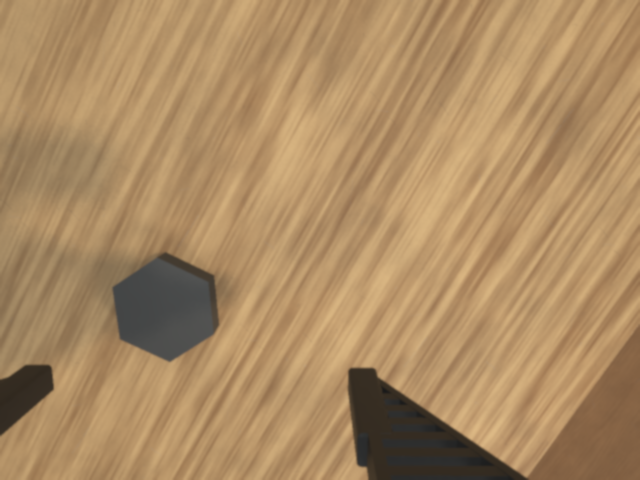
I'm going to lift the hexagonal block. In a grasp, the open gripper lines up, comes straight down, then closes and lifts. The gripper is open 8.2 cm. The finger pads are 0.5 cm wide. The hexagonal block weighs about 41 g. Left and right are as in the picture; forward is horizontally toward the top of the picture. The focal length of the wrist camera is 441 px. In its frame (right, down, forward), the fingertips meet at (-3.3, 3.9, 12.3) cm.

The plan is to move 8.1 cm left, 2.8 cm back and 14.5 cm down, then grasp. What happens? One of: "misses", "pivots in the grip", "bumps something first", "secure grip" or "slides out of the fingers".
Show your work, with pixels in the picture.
Open fingertips: (66, 303) and (199, 305)
Their height above the table: 1.2 cm
Way in: a finger hits the hexagonal block at (199, 301).
Answer: bumps something first
